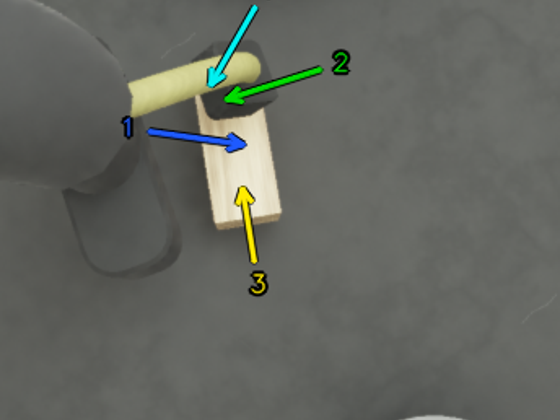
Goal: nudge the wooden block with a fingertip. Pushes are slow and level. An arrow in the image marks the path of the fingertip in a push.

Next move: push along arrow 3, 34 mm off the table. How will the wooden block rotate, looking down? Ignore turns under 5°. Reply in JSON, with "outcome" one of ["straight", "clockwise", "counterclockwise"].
{"outcome": "straight"}

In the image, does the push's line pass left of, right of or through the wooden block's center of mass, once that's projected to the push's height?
Through it

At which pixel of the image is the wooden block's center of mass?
(235, 144)

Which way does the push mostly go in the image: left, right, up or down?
up

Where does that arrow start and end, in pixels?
From (254, 261) to (242, 189)
